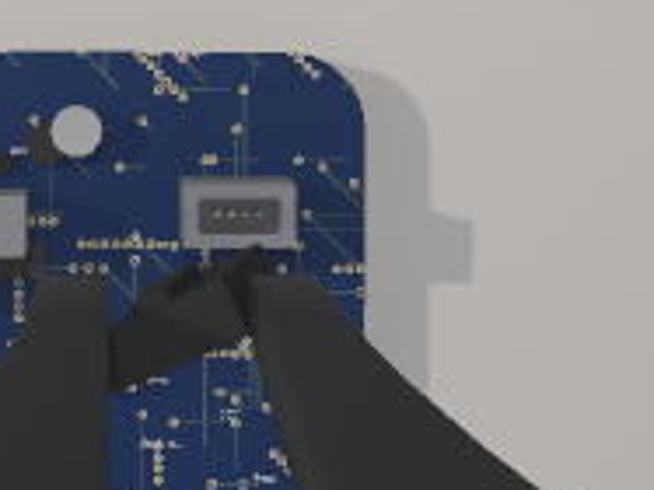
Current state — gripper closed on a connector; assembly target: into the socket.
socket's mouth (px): (239, 216)
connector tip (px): (219, 285)
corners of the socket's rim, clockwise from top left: (198, 197), (280, 198), (280, 234), (197, 234)
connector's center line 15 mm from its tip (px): (187, 317)
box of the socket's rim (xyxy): [197, 197, 280, 234]
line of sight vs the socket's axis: 7.9 degrees
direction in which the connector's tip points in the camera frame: [0.26, -0.05, 0.96]
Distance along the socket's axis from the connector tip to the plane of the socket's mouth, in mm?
Can't tell exactly when looking along the axis: roughly 48 to 70 mm. A look from the side would settle it.
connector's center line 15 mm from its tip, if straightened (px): (230, 314)
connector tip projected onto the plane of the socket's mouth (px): (190, 210)
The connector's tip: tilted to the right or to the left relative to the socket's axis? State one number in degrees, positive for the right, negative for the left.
14.0
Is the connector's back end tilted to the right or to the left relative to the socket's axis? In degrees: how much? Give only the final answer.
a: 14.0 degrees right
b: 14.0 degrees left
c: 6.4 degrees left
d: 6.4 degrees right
b
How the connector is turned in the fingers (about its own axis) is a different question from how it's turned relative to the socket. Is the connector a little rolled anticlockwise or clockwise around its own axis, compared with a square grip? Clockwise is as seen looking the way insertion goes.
anticlockwise
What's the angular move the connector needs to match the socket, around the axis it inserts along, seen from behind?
25.9 degrees clockwise
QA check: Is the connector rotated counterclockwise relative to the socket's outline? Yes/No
Yes
